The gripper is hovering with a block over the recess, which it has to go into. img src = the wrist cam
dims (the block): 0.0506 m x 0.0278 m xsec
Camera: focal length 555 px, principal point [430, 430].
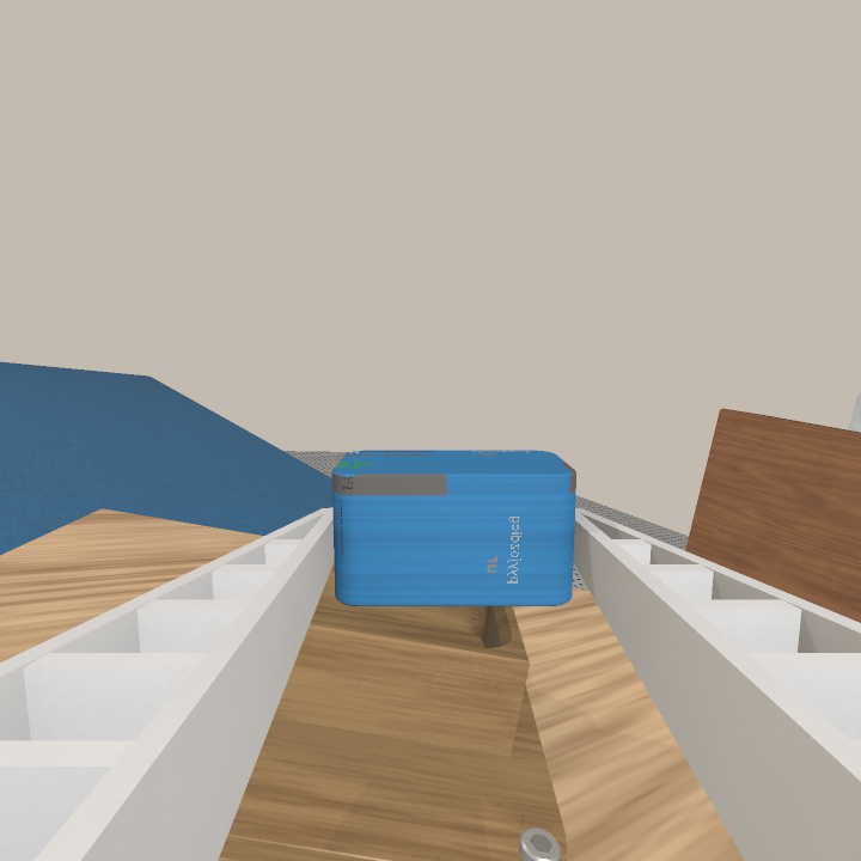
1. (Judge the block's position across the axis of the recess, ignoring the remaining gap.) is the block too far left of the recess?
no
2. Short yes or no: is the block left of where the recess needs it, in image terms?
No
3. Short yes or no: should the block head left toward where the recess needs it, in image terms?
Yes
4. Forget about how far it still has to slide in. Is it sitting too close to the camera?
No
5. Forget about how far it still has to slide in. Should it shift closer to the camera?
Yes
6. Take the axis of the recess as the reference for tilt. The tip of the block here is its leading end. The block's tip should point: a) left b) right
a
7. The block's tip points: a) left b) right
b
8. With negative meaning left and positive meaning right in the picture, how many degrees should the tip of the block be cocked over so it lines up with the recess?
-9.7°
